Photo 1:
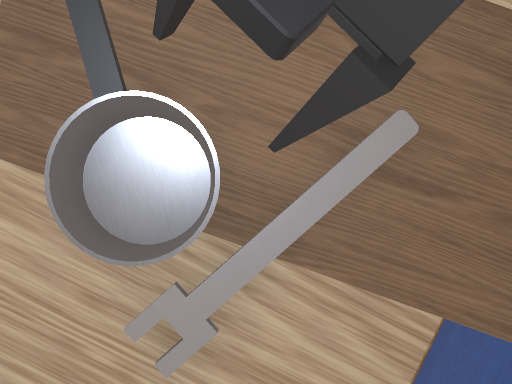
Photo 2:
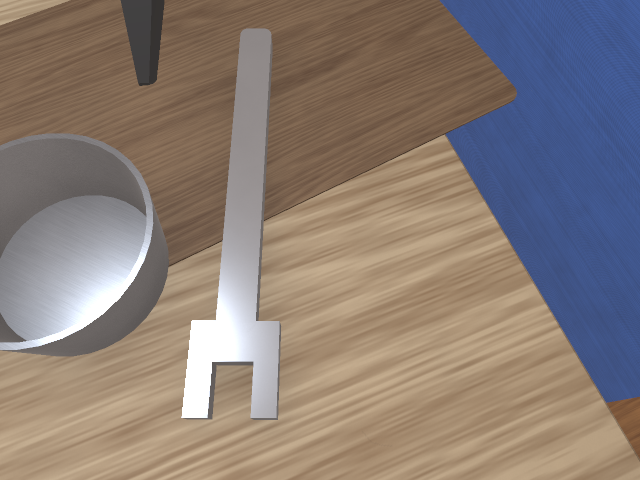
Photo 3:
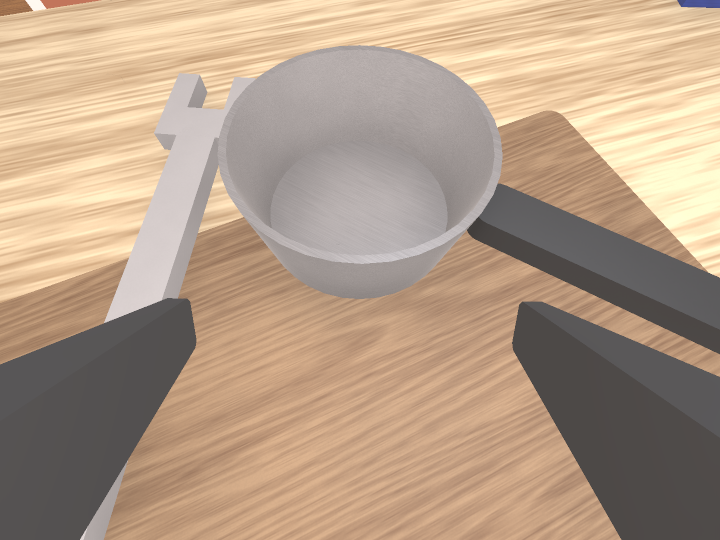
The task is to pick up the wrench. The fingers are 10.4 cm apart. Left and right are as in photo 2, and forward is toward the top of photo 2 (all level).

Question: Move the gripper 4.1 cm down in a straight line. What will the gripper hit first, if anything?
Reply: Nothing
